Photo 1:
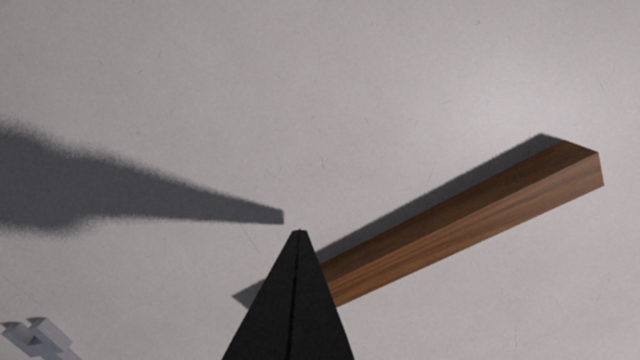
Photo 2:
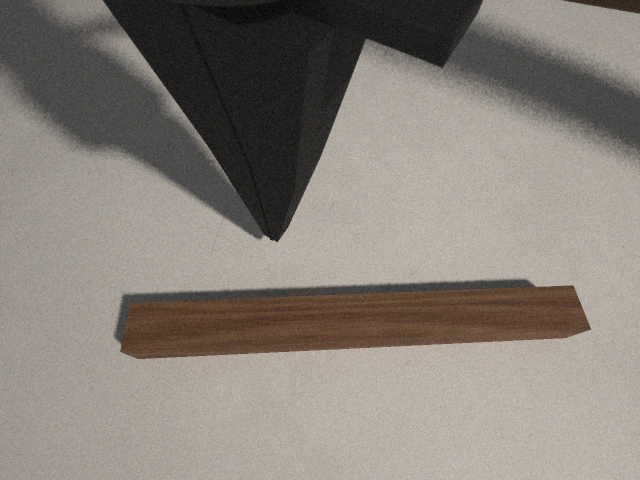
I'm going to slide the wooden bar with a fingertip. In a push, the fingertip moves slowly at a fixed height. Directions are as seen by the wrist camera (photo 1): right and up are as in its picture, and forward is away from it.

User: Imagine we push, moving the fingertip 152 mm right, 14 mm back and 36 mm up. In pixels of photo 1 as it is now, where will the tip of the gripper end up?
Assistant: (596, 172)

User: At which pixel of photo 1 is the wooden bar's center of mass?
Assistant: (398, 251)

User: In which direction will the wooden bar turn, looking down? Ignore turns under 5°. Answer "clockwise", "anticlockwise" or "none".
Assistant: clockwise
